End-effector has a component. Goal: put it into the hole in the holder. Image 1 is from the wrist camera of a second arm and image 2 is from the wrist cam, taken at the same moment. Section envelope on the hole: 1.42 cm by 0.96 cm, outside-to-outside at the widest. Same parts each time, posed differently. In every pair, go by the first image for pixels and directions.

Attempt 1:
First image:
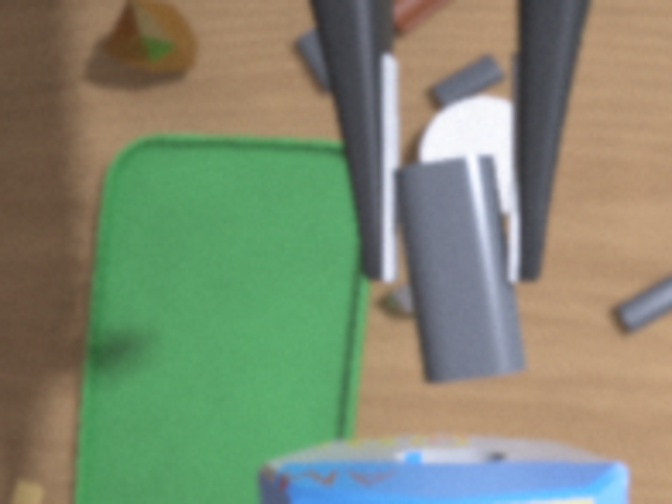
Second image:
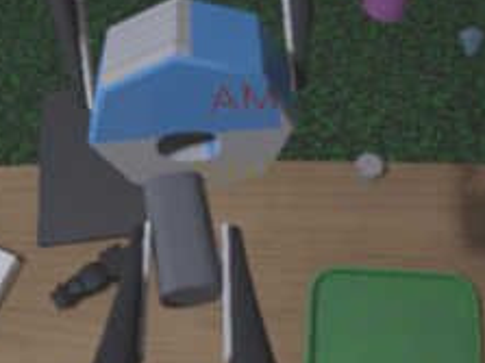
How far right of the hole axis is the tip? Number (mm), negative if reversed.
3
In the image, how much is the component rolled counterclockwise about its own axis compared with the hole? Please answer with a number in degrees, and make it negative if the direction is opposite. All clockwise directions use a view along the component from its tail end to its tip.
-5
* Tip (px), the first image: (475, 375)
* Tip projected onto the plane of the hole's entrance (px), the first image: (474, 456)

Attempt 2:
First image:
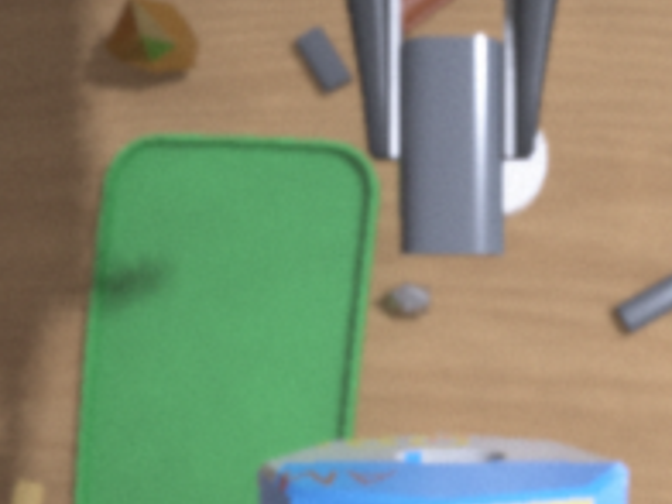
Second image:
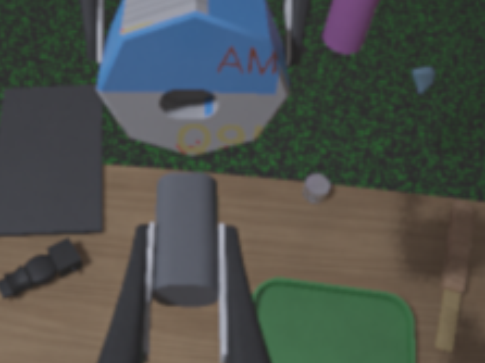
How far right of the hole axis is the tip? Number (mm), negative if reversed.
0
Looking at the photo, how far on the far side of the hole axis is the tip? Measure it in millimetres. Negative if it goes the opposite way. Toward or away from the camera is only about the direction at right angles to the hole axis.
0
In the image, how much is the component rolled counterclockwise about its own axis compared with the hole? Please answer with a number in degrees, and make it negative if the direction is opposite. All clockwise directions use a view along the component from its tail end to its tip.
0
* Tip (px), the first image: (451, 254)
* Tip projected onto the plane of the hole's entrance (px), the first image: (451, 455)

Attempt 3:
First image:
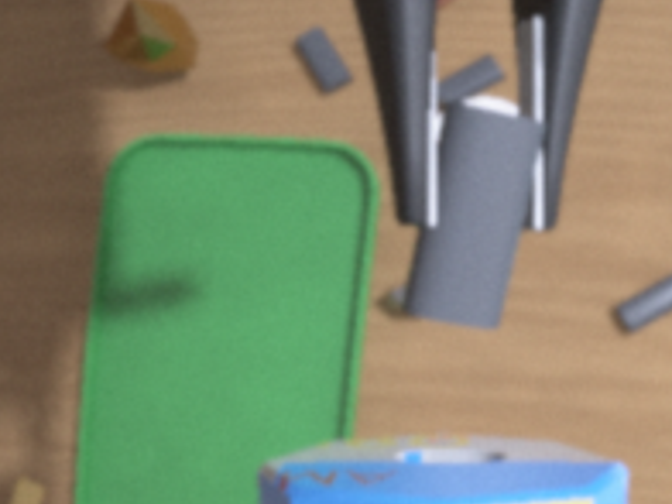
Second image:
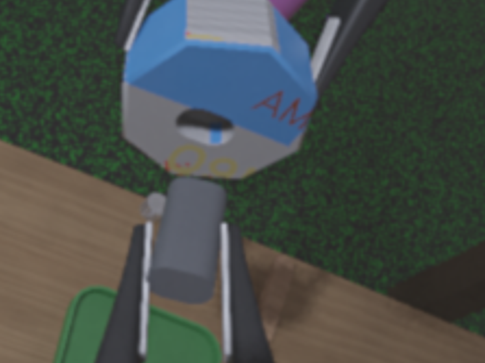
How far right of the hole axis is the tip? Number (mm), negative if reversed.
0
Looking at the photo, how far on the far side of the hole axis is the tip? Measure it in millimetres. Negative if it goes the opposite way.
4
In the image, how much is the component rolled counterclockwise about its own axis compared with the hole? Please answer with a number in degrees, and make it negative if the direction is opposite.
16
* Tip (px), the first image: (450, 317)
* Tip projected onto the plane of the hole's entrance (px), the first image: (449, 451)

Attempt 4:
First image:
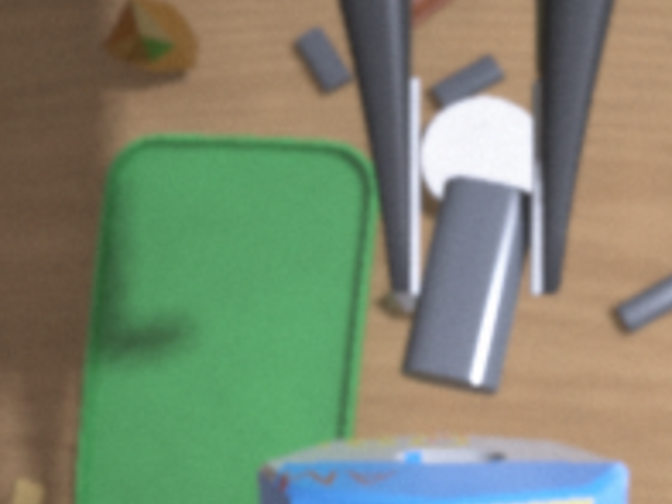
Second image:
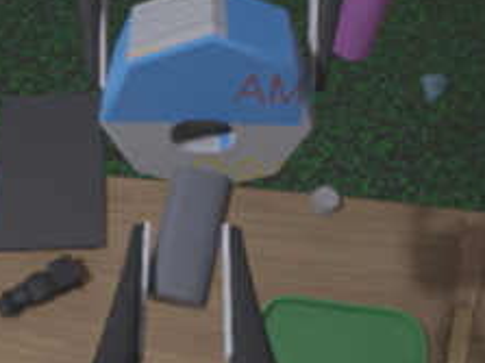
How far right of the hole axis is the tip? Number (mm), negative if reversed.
0
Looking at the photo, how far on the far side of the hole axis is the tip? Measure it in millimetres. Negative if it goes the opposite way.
3
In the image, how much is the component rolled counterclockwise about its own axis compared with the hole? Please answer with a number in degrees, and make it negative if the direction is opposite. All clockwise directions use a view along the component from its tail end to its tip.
-2
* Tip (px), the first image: (448, 382)
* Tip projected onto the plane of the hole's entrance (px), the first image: (448, 451)

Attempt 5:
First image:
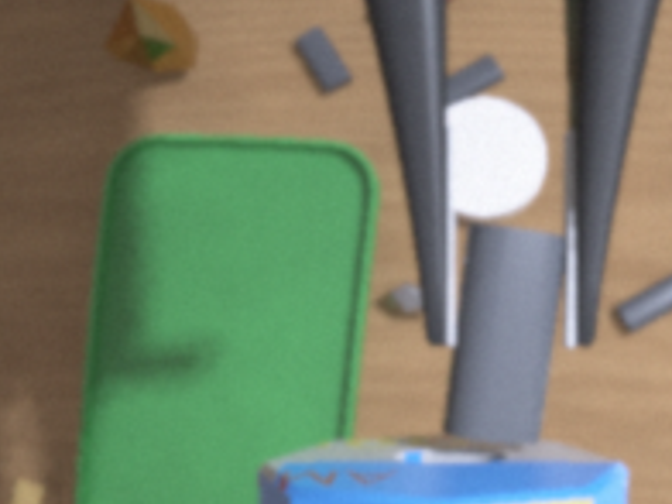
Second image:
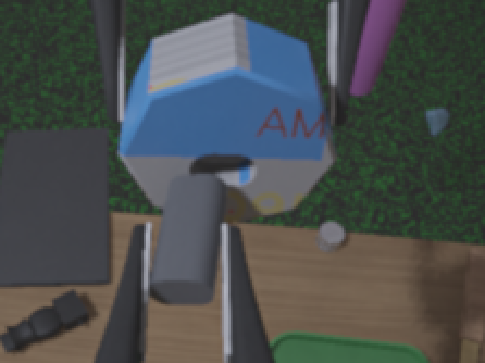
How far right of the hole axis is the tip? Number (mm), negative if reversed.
5
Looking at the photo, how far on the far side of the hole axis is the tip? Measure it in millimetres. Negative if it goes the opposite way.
4
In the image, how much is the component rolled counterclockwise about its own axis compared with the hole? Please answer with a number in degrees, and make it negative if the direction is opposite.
12
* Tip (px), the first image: (490, 436)
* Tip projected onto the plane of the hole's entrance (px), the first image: (490, 451)
